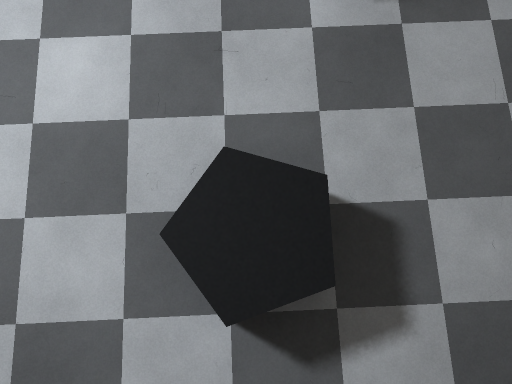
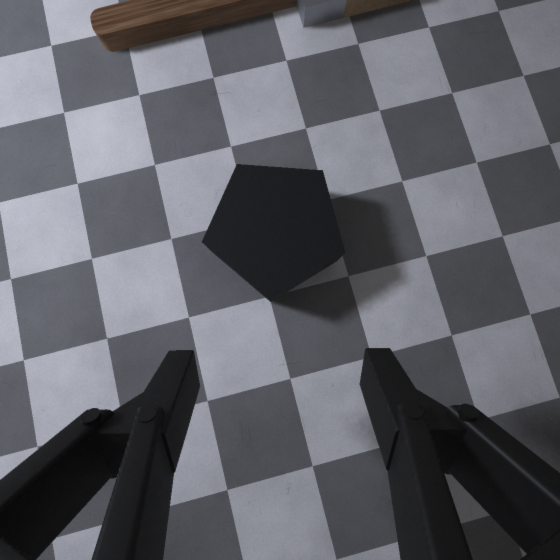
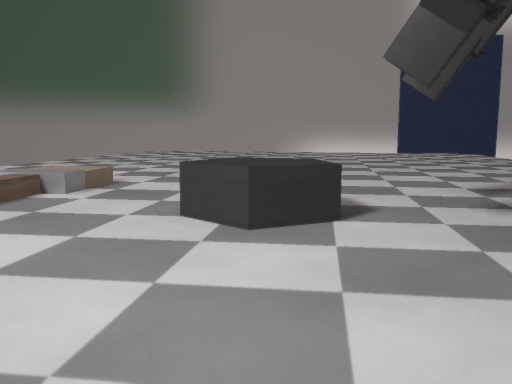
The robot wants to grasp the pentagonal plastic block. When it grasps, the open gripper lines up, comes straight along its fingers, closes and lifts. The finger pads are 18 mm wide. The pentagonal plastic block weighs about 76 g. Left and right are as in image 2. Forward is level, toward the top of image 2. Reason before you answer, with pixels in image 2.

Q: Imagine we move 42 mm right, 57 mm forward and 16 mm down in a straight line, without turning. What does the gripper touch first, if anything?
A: Path of the gripper's tip: (279, 368) to (374, 230)
Height above the table: 58 mm to 42 mm
Nothing is in the way.
Answer: Nothing
